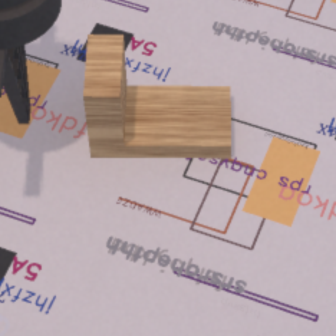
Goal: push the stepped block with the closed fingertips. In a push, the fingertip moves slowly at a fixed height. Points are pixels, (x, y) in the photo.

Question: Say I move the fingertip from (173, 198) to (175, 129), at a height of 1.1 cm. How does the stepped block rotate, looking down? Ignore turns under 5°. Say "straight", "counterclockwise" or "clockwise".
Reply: counterclockwise
